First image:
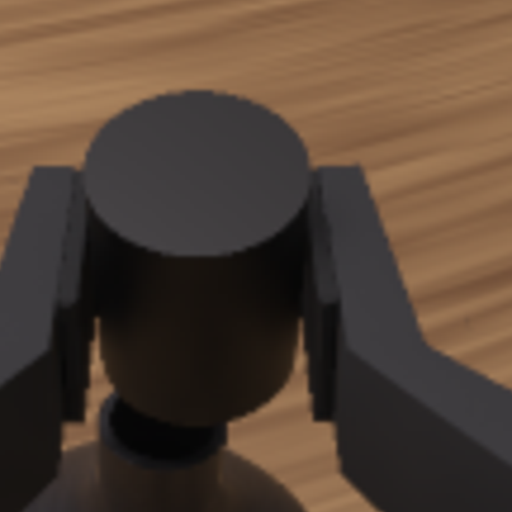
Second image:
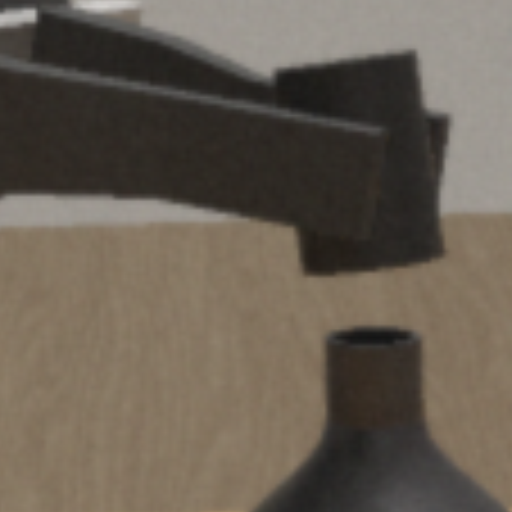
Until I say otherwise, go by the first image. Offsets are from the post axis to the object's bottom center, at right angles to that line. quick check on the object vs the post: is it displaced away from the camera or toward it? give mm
away from the camera, 1.8 mm

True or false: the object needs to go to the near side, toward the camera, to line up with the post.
True

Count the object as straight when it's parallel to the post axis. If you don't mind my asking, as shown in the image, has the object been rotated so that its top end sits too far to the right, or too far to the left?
Its top end sits 3° too far to the left.

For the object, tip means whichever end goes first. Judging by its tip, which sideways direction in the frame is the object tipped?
Right

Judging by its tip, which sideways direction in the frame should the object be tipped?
Left

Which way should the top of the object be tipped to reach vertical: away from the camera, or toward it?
away

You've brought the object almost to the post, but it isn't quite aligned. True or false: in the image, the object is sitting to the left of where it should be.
False

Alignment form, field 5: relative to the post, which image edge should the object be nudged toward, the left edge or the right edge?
Left edge

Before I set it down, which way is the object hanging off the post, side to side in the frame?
Right
